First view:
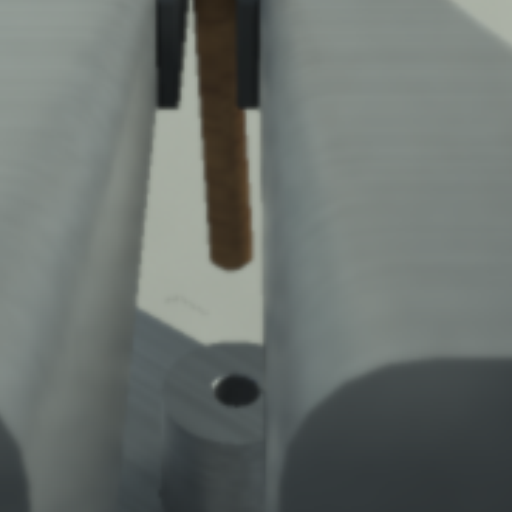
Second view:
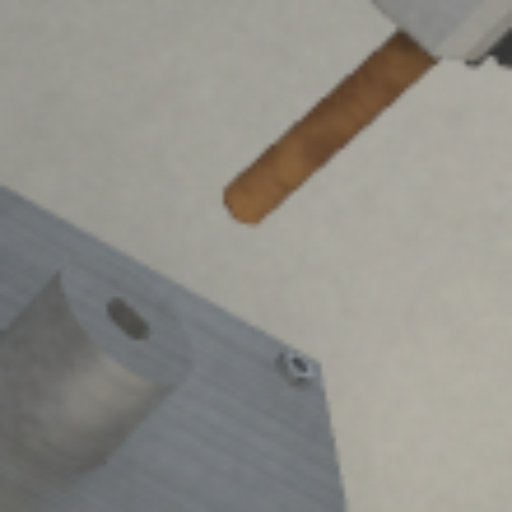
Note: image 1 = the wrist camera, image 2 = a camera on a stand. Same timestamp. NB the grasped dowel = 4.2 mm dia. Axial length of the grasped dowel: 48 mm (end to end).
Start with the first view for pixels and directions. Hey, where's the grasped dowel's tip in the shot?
[232, 263]
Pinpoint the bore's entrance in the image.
[236, 389]
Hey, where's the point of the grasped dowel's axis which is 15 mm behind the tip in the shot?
[222, 117]
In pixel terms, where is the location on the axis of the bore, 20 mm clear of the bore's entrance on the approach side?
[241, 207]
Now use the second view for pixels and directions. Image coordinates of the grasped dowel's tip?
[235, 211]
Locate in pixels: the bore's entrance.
[128, 319]
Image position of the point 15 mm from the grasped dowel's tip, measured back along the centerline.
[360, 98]
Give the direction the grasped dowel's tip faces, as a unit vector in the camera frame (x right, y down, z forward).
[-0.71, 0.59, 0.38]
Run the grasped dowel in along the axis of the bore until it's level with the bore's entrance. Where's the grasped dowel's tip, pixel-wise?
[132, 317]
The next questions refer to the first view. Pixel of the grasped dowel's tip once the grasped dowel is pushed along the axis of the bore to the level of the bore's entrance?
[228, 390]
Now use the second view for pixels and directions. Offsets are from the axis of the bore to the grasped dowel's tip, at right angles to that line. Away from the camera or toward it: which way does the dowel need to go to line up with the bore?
toward
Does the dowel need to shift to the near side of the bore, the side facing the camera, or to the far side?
near
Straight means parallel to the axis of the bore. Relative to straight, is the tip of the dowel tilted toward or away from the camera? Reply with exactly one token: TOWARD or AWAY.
TOWARD
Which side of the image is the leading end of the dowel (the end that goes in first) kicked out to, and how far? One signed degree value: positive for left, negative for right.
3°
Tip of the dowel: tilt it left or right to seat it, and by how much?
Right by 3°
